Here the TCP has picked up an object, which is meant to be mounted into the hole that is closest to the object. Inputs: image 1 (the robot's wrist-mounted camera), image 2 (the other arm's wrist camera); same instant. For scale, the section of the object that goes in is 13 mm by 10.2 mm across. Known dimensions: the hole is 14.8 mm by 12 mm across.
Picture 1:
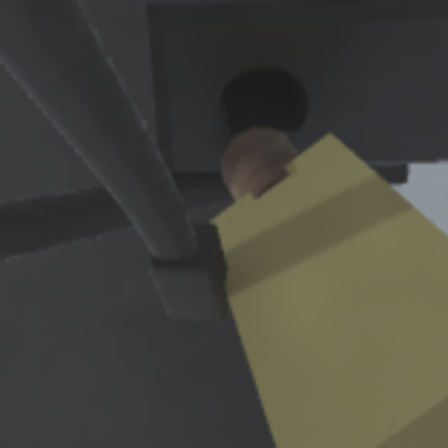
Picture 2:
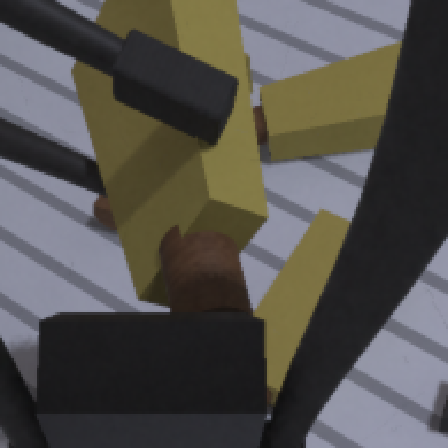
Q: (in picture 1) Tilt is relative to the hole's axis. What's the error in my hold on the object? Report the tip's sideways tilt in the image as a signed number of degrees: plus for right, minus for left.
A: -13°
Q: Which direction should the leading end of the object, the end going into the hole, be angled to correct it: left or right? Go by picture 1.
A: right
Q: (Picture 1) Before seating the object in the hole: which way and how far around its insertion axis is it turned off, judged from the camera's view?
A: counterclockwise 31°
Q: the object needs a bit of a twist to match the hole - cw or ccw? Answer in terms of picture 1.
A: cw
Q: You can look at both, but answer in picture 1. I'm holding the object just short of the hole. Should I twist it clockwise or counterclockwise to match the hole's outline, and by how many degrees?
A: Clockwise, 31 degrees.
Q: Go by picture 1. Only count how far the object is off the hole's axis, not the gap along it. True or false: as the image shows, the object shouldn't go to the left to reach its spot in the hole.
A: True
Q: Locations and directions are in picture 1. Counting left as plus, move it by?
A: -2.5 mm
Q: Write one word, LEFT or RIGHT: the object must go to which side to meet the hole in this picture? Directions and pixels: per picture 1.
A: RIGHT
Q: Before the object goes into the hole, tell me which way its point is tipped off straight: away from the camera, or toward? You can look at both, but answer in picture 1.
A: Away
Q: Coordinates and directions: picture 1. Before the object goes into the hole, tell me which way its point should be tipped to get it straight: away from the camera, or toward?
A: Toward
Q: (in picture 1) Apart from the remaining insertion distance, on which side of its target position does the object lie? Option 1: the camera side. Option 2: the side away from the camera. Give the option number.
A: 2
